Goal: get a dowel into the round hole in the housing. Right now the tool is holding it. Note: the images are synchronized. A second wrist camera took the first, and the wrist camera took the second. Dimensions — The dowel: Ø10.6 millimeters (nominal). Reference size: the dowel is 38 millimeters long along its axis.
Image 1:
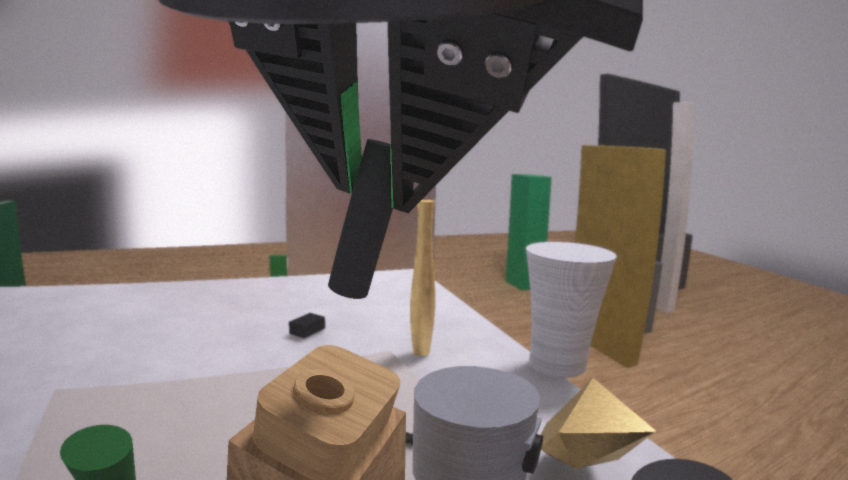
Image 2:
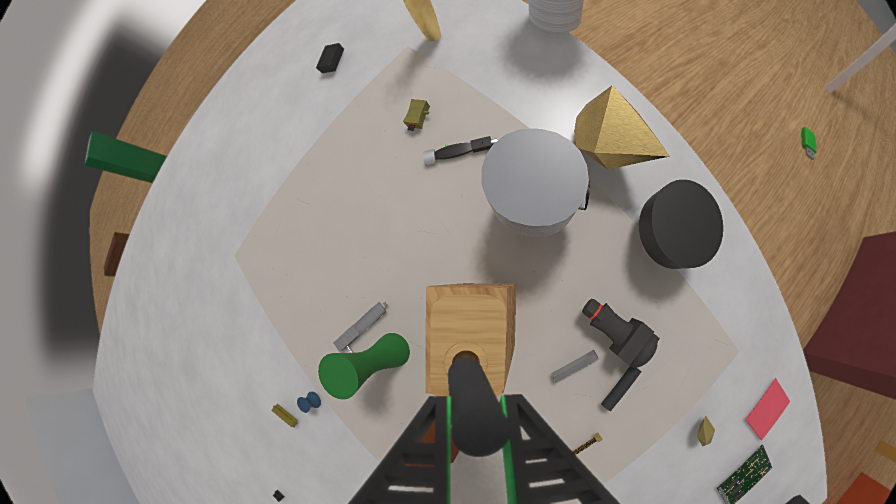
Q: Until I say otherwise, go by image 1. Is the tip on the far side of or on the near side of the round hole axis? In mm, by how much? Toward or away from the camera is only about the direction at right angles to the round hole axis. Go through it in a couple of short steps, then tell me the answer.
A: Image 1: tip at [347, 289], round hole at [325, 386]
Image 2: tip at [465, 374], round hole at [465, 363]
Let g be the gap along the axis, d the offset away from image 1's camera, and s the offset to the right in image 1
s ≈ 0.0 mm
In image 1 it looks 25.6 mm out along the axis: 0.81 g + 0.59 d = 25.6
In image 2 it looks 3.2 mm out along the axis: 0.28 g - 0.95 d - 0.15 s = 3.2
Solving: g = 28.0 mm, d = 4.9 mm
=> far side, 4.9 mm
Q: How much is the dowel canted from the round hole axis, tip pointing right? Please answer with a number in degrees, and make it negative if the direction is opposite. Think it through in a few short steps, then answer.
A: Tip at [347, 289]
30 mm back along its center line: [379, 176]
If it were straight, that would be at [376, 176]
The difference has a component of 2.9 px right
At about 4.19 px/mm, that's 2.9 / 4.19 = 0.7 mm
Its rear end leans asin(0.7 / 30) = 1° that way, so its tip points left
=> -1
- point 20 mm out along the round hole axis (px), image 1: [339, 324]
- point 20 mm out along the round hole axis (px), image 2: [469, 380]
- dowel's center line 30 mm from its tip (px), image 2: [476, 416]
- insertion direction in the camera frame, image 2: [-0.01, 0.08, 1.00]
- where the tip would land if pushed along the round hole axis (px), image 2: [461, 352]
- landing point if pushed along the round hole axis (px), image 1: [327, 376]
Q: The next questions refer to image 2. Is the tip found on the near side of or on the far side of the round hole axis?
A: near side
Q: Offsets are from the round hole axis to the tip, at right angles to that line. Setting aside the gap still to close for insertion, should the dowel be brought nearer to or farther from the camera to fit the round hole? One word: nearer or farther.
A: farther
